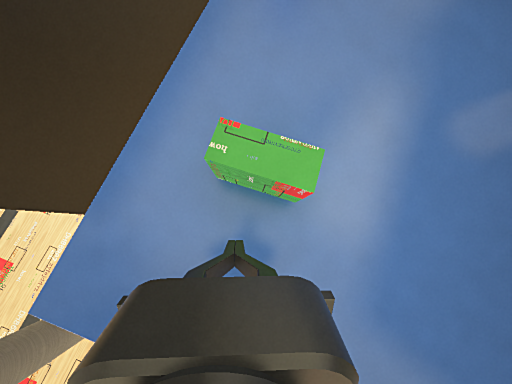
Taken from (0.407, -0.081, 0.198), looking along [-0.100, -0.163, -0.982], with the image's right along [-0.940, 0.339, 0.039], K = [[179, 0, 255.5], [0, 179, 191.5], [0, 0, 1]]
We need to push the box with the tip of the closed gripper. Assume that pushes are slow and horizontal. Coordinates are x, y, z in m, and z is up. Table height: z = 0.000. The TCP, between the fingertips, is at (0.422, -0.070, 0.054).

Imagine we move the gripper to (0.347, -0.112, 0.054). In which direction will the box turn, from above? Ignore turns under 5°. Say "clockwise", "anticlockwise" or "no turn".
anticlockwise

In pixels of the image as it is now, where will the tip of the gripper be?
(304, 166)
